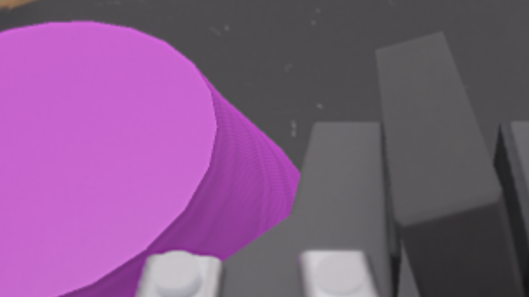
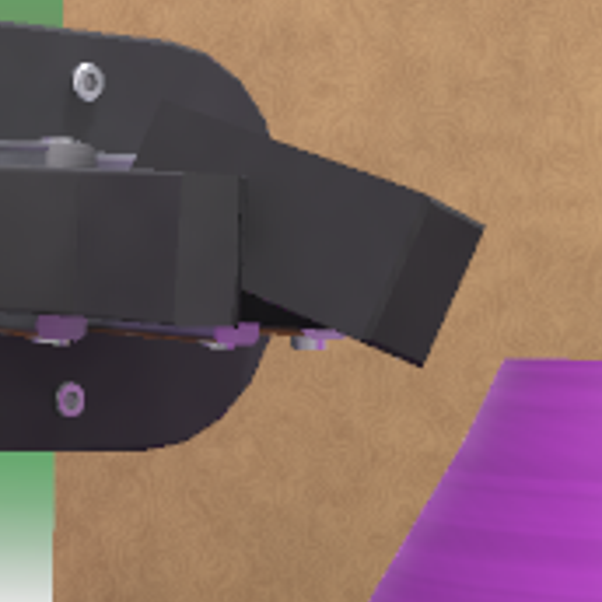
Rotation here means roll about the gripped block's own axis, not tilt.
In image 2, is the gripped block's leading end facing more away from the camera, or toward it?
toward
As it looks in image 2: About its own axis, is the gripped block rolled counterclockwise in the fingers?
no
